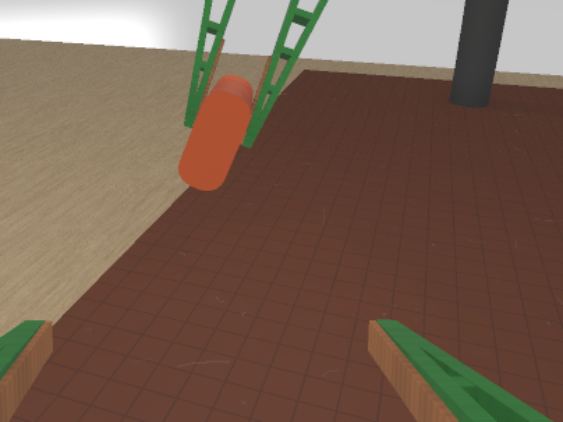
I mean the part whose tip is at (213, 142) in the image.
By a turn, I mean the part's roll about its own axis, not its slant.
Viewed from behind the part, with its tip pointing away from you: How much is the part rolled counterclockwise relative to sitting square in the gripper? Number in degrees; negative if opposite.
3
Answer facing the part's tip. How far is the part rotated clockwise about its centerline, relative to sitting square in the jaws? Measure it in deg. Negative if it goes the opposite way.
3
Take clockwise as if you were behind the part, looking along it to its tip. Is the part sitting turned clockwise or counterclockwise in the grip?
counterclockwise
